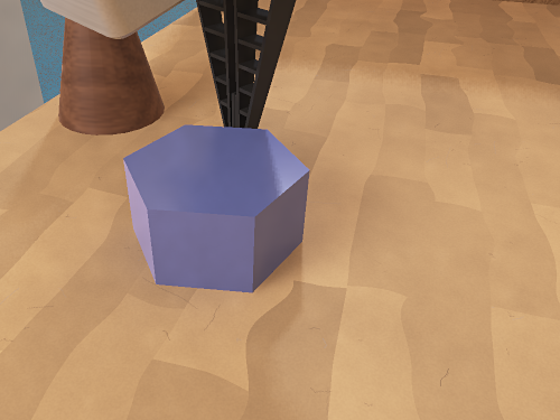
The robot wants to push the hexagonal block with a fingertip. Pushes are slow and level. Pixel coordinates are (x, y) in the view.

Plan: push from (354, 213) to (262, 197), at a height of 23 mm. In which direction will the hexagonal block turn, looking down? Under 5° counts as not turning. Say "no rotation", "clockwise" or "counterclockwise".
no rotation

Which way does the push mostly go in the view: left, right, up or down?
left
